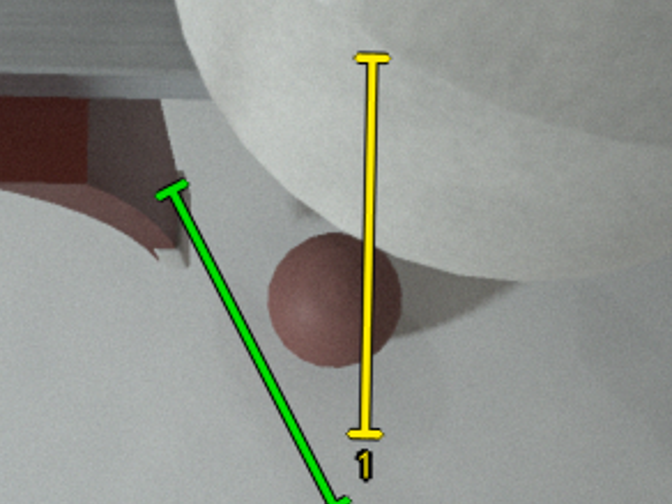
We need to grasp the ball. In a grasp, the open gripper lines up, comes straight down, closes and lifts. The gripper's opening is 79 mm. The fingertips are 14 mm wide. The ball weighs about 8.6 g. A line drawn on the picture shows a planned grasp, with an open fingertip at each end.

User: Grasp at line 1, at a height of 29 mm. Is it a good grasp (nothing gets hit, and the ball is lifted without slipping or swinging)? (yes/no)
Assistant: no
